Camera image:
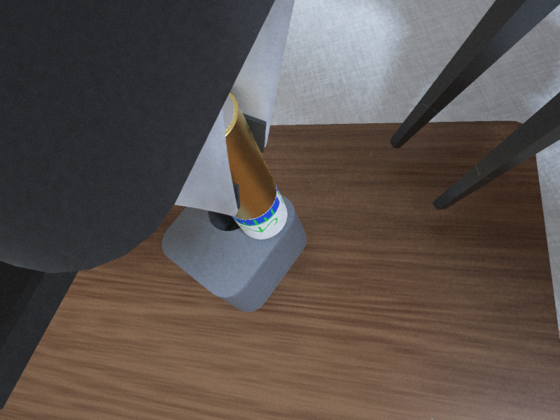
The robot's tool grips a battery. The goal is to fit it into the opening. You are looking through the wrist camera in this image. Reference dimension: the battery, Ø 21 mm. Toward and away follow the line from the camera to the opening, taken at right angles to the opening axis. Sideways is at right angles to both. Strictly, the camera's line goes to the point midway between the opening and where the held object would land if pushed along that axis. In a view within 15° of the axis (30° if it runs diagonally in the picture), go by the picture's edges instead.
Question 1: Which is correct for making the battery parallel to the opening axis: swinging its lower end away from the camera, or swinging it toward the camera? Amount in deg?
Toward, 2°

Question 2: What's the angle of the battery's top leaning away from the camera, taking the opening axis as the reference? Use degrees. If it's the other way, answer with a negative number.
-2

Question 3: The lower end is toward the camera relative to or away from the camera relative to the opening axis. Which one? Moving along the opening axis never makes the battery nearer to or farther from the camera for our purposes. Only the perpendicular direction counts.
Toward

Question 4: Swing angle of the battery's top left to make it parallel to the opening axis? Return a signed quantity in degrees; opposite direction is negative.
0

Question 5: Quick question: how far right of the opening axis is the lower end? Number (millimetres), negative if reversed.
9.4

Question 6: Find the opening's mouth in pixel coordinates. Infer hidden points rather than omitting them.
(231, 208)

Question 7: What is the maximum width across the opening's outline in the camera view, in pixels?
48 px

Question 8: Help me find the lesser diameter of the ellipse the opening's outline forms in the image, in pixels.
40 px

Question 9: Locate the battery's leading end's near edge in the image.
(276, 234)

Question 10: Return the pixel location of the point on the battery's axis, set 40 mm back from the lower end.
(234, 170)

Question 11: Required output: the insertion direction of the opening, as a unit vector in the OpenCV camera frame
[0.23, 0.42, 0.88]

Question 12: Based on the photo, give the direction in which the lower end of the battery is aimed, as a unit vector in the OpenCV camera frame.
[0.20, 0.40, 0.89]

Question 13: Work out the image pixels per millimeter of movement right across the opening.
2.3

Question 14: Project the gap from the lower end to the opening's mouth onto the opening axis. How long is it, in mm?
1.5 mm

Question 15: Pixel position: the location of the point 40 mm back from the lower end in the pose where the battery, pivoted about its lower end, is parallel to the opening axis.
(231, 168)

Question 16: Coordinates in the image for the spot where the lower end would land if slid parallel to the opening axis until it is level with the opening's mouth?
(264, 217)
